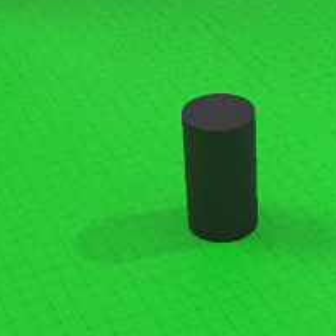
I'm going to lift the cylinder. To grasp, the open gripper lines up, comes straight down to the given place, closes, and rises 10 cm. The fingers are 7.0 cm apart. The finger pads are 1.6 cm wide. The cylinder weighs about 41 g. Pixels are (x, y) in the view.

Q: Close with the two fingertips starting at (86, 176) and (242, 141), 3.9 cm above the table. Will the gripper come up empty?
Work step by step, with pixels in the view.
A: Way in: a finger hits the cylinder at (235, 96).
Answer: Yes.
